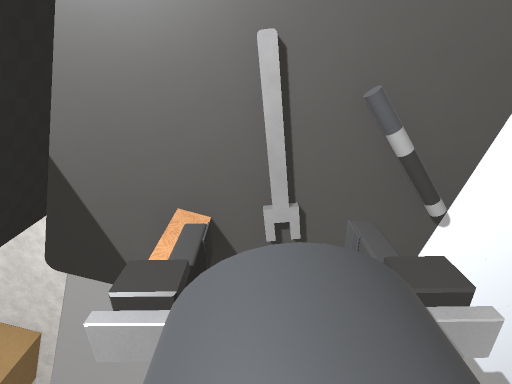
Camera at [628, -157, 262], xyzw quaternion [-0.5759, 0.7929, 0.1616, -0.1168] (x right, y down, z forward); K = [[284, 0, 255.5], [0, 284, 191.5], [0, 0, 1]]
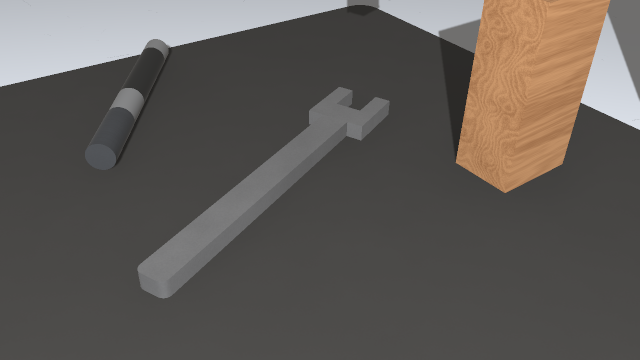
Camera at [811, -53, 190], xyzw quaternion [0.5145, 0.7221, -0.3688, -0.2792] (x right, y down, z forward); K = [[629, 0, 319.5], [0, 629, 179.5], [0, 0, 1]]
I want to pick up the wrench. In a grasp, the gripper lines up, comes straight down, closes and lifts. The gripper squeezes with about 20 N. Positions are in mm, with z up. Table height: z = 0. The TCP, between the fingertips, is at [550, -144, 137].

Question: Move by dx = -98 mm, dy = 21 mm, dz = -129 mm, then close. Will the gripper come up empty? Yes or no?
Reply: Yes

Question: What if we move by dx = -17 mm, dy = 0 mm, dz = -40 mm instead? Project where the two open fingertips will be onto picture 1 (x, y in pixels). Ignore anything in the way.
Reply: [229, 226] and [333, 225]

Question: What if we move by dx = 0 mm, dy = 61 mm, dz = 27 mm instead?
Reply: [77, 305] and [229, 303]

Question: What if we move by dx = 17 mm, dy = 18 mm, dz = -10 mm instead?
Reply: [170, 210] and [299, 208]
